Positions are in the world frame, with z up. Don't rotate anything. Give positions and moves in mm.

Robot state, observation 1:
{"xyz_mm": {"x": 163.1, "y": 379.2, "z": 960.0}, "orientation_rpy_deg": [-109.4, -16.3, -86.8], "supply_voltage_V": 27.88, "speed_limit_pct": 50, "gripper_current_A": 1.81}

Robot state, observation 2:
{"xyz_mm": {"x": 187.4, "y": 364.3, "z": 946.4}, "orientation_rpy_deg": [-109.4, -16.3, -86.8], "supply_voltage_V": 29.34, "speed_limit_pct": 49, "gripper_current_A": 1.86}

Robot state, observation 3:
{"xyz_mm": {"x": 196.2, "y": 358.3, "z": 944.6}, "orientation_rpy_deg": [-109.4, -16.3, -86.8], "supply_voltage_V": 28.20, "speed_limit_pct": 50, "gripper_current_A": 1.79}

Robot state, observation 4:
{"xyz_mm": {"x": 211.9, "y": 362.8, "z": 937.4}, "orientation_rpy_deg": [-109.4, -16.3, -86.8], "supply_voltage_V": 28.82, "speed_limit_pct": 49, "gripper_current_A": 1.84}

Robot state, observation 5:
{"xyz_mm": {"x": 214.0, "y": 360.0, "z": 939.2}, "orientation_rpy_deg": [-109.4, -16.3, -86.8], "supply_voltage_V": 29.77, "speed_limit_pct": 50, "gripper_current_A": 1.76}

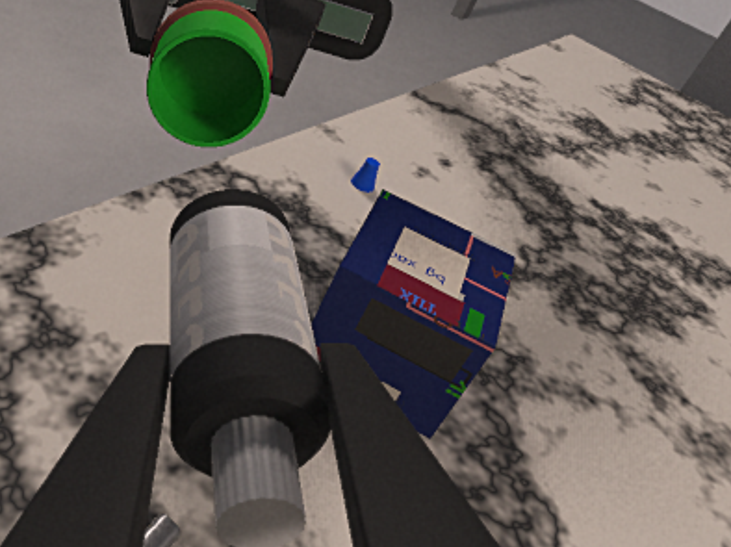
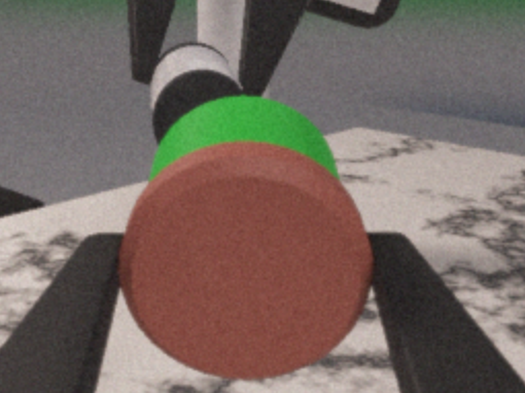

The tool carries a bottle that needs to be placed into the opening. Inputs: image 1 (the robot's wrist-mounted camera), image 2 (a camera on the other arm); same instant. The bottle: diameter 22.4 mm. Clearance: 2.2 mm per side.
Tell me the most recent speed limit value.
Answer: 50%
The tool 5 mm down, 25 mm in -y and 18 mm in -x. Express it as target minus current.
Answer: {"x": -18.0, "y": -25.0, "z": -5.0}
